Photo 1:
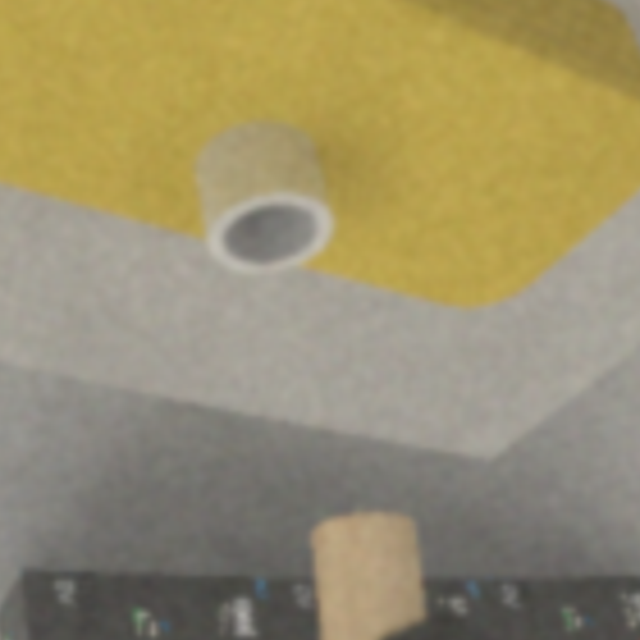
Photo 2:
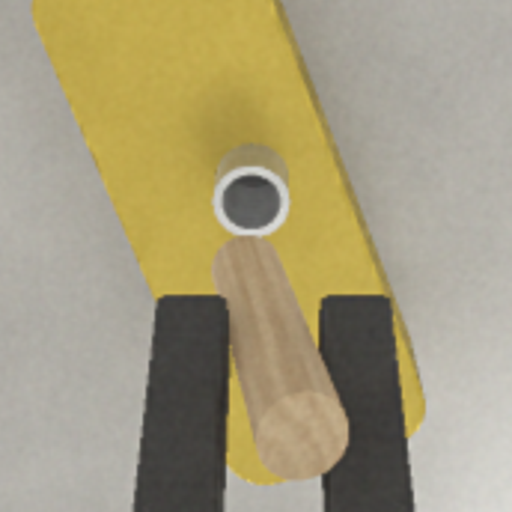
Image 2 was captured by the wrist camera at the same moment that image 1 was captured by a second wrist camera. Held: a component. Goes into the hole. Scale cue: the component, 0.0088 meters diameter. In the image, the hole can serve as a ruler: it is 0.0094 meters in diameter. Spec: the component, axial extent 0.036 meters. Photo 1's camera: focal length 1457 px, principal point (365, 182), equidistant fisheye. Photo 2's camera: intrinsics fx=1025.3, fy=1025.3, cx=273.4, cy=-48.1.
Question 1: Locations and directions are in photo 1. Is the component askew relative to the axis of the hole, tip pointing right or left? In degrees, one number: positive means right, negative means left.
7
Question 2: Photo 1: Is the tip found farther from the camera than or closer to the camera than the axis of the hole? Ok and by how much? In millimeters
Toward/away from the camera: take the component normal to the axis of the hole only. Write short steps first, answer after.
Photo 1: tip at (363, 528), hole at (270, 234)
Photo 2: tip at (245, 267), hole at (251, 202)
Let g be the gap along the axis, d the offset away from photo 1's camera, and s the offset to the right in photo 1
s ≈ 2.4 mm
In photo 1 it looks 26.6 mm out along the axis: 0.8 g + 0.59 d - 0.01 s = 26.6
In photo 2 it looks 8.1 mm out along the axis: 0.43 g - 0.82 d - 0.38 s = 8.1
Solving: g = 29.8 mm, d = 4.7 mm
So: farther, 4.7 mm
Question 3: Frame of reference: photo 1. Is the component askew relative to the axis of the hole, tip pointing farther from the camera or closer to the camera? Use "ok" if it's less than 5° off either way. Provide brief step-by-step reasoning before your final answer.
If it were straight, the component would be seen about 66° from end-on
It's seen about 74° from end-on
Its tail end leans 74 - 66 = 8° farther from the camera, so its tip points closer to the camera
So: closer
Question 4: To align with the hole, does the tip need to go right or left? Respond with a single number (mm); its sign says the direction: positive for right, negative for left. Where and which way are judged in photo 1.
-2.4
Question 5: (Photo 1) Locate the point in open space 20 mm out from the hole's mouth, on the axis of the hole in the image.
(309, 414)
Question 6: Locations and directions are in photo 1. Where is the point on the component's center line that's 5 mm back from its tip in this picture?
(369, 583)
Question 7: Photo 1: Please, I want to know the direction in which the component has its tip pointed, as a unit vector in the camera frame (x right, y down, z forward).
[-0.10, -0.86, 0.49]
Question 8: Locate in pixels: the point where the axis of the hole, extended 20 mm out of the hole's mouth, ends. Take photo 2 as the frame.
(248, 266)
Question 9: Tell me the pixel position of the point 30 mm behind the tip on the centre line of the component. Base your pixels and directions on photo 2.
(289, 398)
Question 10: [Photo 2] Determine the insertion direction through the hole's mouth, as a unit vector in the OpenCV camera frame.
[0.00, -0.20, 0.98]
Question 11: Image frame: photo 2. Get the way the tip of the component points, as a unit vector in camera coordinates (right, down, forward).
[-0.17, -0.13, 0.98]
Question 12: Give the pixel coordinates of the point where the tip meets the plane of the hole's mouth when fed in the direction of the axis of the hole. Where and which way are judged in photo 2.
(250, 171)
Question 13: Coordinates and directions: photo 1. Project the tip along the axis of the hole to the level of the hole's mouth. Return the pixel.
(301, 256)
